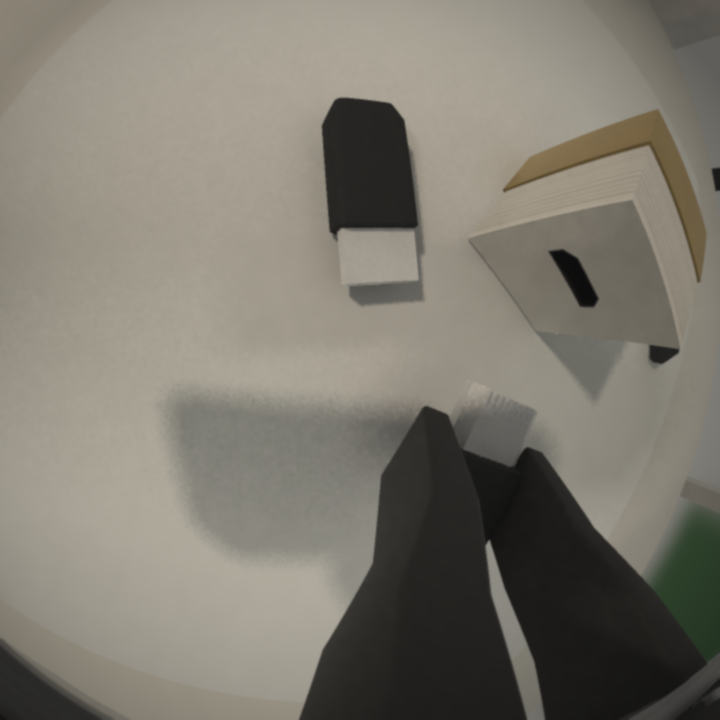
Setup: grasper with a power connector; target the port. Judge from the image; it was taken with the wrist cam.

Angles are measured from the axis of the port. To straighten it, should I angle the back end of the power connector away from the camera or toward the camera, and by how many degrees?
Toward the camera, 11.9 degrees
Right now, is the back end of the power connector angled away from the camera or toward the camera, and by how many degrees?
Away from the camera, 11.9 degrees
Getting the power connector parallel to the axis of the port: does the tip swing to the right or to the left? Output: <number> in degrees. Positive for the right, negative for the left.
12.8
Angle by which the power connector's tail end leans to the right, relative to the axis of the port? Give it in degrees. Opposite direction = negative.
12.8
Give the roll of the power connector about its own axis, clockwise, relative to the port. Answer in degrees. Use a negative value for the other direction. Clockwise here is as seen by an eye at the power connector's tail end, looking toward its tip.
-14.4
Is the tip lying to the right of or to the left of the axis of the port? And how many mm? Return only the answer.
left, 0.1 mm
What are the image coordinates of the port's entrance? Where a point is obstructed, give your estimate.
[577, 279]
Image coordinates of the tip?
[506, 397]
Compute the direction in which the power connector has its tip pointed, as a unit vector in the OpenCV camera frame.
[0.39, -0.92, 0.01]
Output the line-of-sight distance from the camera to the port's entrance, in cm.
10.4 cm
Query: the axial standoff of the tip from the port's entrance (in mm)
42.2 mm
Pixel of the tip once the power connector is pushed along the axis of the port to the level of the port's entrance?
[576, 279]
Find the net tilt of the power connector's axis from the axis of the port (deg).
17.4°
